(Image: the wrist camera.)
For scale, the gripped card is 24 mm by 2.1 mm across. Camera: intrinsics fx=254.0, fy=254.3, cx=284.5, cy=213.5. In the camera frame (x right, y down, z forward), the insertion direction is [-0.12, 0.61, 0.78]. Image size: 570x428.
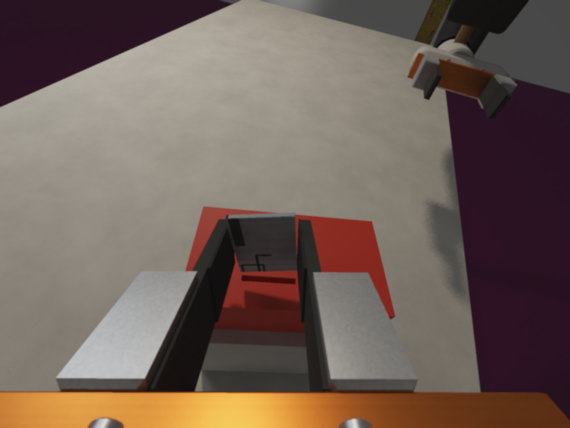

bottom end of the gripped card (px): (268, 269)
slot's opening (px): (269, 279)
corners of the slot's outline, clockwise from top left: (242, 275), (295, 278), (295, 284), (241, 280)
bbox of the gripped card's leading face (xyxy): [240, 266, 297, 272]
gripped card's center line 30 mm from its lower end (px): (260, 219)
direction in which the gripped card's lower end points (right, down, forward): [0.05, 0.72, 0.69]
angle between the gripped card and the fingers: 72°
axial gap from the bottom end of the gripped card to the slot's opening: 9 mm
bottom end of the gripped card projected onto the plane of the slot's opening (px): (267, 278)
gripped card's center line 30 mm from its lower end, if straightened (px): (275, 229)
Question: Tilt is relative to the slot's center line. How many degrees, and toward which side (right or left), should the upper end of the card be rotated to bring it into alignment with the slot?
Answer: 11° to the right
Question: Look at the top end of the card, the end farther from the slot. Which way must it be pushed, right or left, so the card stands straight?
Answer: Right
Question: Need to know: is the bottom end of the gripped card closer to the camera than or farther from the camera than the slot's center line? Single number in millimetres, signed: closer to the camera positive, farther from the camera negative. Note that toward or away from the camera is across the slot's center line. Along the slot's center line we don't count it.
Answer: -1
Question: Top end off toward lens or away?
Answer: away
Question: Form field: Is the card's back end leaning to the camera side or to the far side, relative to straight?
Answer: The back end leans 7° to the far side.
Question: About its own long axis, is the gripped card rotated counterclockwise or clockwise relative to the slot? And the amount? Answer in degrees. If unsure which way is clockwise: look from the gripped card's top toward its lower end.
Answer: 0°
